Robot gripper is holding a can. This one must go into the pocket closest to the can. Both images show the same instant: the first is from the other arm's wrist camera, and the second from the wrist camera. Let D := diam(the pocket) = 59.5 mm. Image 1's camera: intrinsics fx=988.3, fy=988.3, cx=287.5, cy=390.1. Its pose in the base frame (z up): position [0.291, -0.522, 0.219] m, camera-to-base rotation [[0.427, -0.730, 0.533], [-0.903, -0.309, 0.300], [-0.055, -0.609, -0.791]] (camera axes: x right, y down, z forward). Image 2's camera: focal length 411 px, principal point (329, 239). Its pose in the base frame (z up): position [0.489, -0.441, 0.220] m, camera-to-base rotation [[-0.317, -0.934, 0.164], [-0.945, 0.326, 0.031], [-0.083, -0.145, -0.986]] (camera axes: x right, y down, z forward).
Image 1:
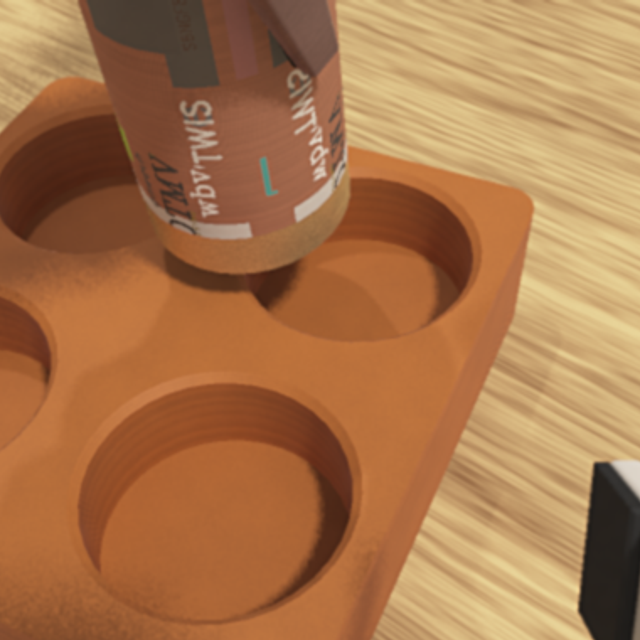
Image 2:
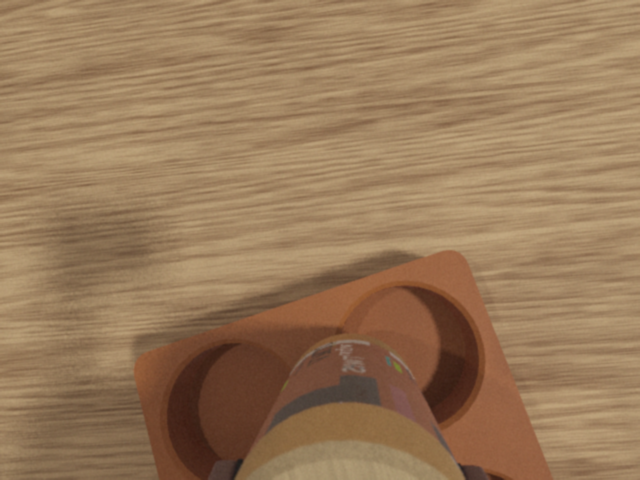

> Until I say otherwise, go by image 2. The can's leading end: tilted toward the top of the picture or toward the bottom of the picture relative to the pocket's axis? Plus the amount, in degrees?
Up, 6.0°

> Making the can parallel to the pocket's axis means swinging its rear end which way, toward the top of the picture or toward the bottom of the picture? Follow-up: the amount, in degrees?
Up, 6.0°

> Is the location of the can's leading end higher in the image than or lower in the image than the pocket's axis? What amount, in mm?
Lower, 14 mm

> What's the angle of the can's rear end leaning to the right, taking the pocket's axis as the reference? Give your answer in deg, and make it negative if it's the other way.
+1.5

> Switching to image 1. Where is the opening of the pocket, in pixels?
(356, 247)

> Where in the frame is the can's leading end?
(250, 199)

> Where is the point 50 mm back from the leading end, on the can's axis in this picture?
(216, 33)

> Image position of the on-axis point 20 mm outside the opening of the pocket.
(356, 187)

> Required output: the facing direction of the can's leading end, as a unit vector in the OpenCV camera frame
[0.11, 0.53, 0.84]

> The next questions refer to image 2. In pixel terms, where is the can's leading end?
(351, 398)

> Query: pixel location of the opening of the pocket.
(407, 356)

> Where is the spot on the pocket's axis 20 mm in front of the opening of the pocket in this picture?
(413, 364)

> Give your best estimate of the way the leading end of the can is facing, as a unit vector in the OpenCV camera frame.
[0.06, 0.04, 1.00]

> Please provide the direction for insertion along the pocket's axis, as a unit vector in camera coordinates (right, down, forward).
[0.08, 0.14, 0.99]

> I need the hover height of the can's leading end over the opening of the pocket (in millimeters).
12 mm

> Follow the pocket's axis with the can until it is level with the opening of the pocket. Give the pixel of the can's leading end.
(352, 390)

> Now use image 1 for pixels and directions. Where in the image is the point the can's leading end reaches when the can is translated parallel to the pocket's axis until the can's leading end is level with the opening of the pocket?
(254, 236)

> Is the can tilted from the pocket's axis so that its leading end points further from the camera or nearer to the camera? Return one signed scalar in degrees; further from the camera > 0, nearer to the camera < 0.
+5.3

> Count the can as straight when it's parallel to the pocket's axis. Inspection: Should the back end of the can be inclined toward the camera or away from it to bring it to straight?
The back end should be inclined 5.3° away from the camera.
